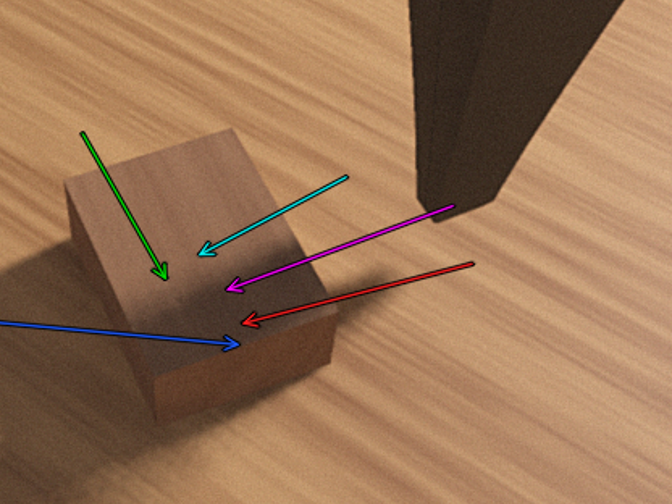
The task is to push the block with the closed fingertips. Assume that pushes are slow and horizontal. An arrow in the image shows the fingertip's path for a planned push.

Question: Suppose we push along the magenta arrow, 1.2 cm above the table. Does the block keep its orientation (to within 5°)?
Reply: No
